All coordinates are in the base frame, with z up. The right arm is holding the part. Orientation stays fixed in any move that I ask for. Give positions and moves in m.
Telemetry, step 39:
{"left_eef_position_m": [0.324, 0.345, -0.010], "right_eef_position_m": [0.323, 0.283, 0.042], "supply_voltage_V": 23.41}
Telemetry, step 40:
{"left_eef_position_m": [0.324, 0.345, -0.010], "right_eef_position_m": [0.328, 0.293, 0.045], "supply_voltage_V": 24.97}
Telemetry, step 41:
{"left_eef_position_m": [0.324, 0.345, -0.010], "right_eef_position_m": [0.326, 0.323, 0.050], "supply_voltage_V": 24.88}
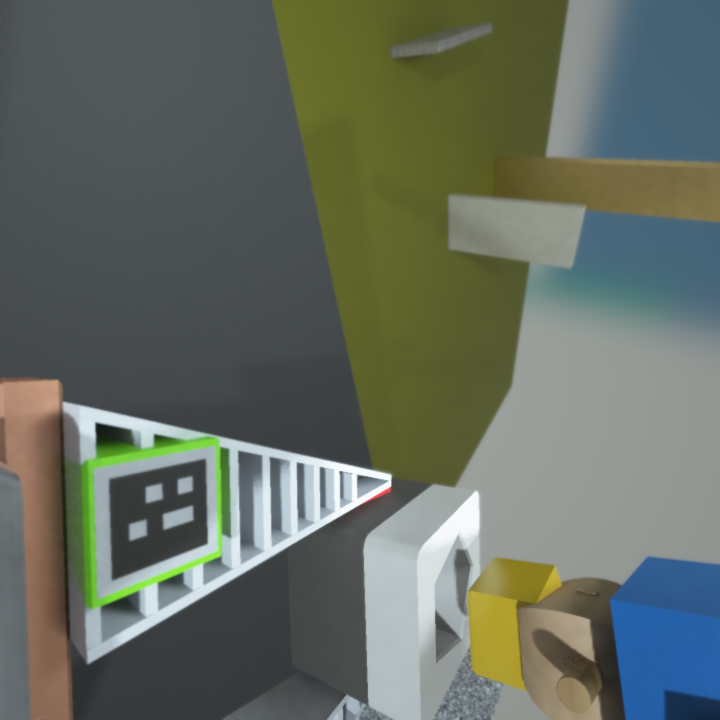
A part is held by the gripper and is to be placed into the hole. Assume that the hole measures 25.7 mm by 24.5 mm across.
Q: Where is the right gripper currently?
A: [0.326, 0.323, 0.050]
